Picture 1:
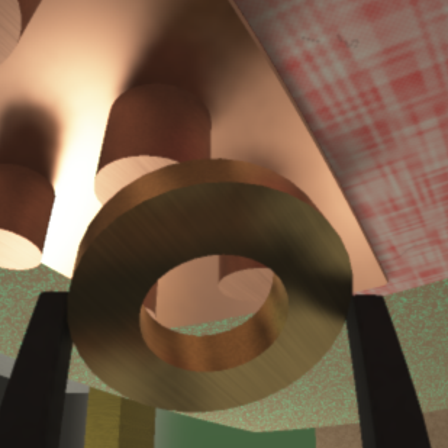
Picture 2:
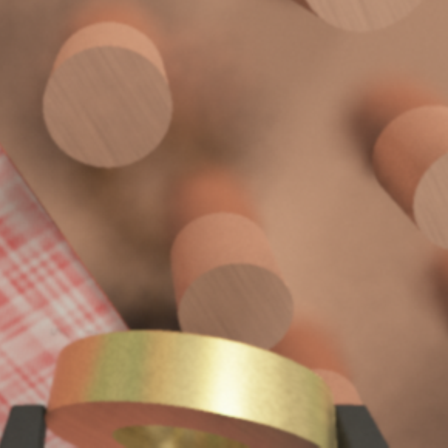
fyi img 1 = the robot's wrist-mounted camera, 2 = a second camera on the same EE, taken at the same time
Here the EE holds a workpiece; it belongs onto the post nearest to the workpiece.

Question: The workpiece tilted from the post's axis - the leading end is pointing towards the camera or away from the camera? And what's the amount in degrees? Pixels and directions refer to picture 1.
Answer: 31° away
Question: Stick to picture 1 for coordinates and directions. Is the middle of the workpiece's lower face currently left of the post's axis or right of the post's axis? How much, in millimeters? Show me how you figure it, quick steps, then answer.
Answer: Leading end at x=207, y=284, post at x=151, y=194
Gap along the axis ≈ 21.0 mm
Pushed straight on, it lands at x=209, y=195
Its miss has a component of 58.1 px right
Scale that way ≈ 4.57 px/mm
Offset = 58.1 / 4.57 = 12.7 mm
Final answer: 12.7 mm right
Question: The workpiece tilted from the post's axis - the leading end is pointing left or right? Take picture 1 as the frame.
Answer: left
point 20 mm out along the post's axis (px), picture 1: x=142, y=277
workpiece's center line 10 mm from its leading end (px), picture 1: x=215, y=316
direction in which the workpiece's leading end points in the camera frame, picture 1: [-0.17, -0.45, 0.88]
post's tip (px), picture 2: x=236, y=312
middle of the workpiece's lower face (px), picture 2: x=190, y=383
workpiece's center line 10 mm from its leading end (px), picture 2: x=185, y=442
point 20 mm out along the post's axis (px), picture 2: x=255, y=381
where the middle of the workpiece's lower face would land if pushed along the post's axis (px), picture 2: x=179, y=311
